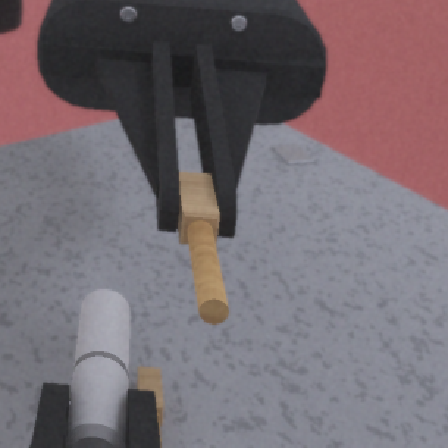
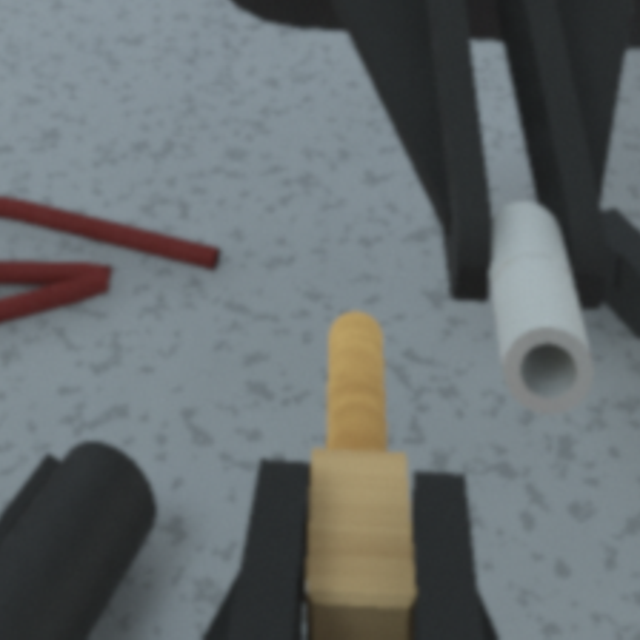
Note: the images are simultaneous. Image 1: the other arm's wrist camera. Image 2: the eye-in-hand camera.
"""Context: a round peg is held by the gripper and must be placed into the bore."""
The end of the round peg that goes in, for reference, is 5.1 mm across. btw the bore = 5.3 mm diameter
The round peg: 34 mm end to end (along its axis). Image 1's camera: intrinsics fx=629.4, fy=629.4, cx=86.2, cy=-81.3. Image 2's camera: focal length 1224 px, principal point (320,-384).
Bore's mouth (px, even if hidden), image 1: (105,310)
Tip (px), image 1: (213,311)
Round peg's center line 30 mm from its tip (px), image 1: (193,197)
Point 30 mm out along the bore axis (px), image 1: (114,197)
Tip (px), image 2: (355,337)
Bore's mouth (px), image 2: (548,370)
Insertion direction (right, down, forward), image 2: [0.06, -0.03, 1.00]
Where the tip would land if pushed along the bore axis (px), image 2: (355,336)
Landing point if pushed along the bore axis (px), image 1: (214,313)

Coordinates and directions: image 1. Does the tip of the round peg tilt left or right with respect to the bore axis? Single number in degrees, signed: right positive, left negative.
+2

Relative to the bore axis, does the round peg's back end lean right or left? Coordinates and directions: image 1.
Left
